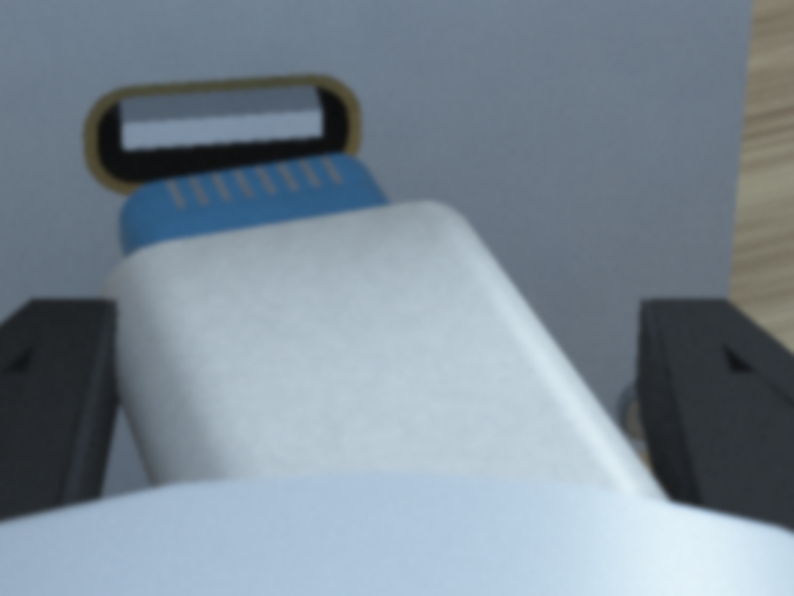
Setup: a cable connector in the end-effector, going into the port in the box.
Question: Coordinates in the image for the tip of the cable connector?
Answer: (246, 209)
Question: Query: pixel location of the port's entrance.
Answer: (224, 135)
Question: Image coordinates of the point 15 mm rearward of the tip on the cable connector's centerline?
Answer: (312, 332)
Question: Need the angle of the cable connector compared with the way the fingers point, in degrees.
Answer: 18
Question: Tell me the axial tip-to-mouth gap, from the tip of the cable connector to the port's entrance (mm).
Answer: 7.7
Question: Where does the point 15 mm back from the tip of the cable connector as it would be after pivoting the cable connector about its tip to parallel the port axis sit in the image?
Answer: (271, 336)
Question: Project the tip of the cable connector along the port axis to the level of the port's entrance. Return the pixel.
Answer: (235, 154)
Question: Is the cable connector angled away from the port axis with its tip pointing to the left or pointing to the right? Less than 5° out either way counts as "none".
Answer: left
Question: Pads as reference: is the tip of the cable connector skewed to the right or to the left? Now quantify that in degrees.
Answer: 18° left
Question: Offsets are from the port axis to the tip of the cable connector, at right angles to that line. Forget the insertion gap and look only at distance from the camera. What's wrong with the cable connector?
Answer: Too far from the camera.
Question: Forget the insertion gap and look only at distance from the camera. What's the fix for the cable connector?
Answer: Move it toward the camera.
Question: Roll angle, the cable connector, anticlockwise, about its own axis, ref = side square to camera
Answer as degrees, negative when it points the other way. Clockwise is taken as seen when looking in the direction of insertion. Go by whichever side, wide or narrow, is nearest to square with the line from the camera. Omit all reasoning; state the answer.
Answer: -23
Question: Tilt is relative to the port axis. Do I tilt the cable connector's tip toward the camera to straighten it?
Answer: No.
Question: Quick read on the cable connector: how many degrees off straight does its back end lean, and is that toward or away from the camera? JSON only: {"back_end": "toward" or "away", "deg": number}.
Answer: {"back_end": "away", "deg": 2}
